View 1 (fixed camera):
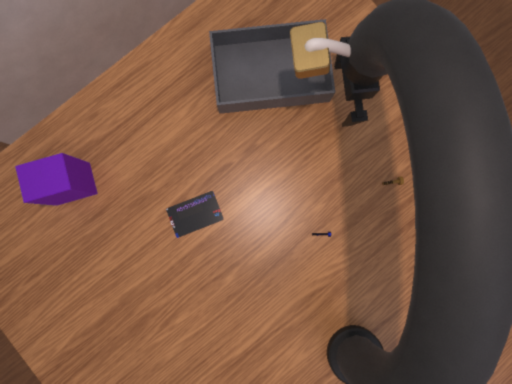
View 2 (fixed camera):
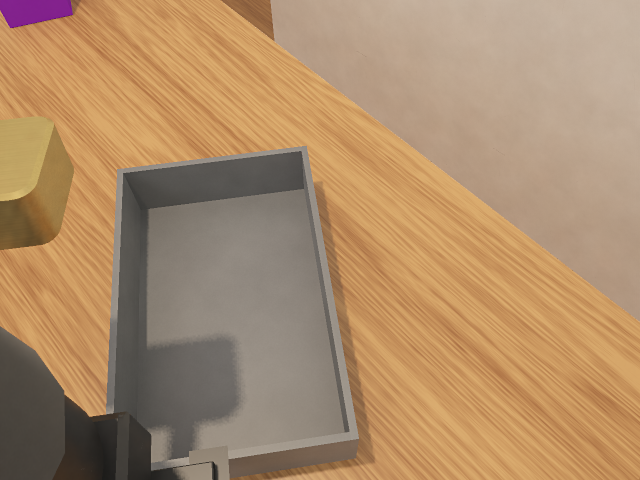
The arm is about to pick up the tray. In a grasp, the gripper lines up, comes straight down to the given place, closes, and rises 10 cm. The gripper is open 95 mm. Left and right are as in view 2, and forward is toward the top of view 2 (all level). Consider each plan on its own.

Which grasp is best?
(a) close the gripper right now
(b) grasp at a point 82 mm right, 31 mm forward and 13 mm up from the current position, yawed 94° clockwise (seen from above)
(b)
